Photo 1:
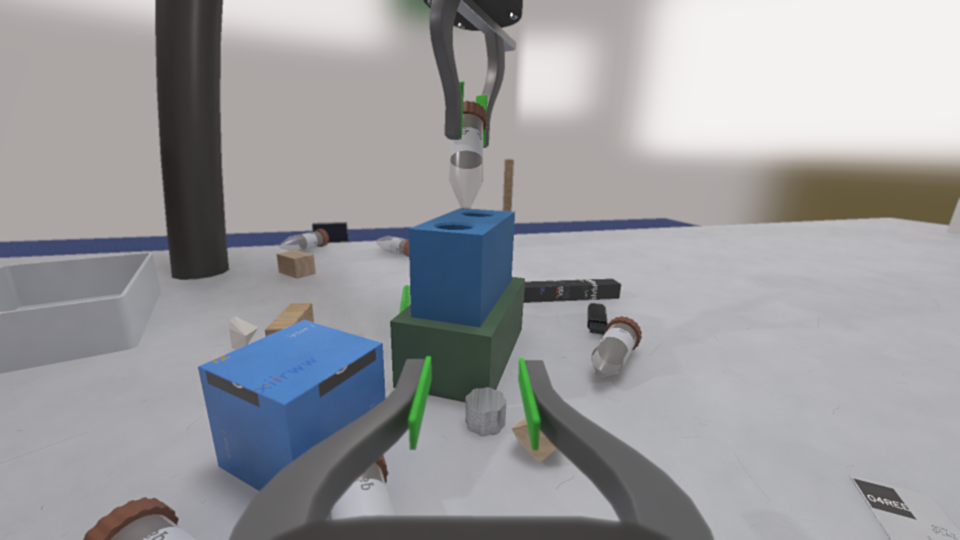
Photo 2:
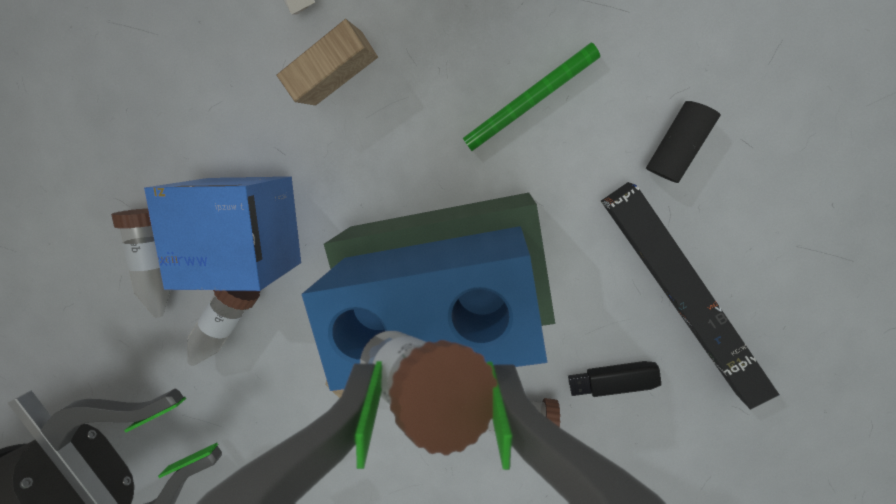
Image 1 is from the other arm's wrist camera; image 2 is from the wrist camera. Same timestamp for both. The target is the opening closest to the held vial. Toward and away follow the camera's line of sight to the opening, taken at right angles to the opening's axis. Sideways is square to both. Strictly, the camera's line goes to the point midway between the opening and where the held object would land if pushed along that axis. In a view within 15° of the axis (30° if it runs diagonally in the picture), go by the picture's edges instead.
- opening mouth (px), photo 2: (357,336)
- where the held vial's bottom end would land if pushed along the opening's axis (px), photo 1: (465,223)
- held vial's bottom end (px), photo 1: (465,208)
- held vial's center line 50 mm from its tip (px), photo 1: (467,137)
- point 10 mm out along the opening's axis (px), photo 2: (350,347)
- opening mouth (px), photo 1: (454,225)
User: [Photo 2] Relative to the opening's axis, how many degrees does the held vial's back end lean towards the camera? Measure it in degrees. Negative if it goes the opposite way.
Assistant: +30
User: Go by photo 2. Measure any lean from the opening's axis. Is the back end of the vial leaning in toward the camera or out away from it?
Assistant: toward
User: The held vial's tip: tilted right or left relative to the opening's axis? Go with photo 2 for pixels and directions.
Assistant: left
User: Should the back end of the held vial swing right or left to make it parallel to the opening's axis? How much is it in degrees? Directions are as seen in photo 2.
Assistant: left, 16 degrees
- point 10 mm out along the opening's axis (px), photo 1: (454,208)
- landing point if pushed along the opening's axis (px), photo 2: (381,341)
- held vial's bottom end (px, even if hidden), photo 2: (376,352)
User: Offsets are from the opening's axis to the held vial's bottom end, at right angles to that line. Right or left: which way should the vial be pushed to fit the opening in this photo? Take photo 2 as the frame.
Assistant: It should be pushed to the left.
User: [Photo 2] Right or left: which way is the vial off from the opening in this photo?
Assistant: It's off to the right.
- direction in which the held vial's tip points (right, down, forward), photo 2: [-0.39, 0.04, 0.92]
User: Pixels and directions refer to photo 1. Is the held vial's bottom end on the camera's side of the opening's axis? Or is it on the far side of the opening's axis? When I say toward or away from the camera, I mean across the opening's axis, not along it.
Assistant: far side
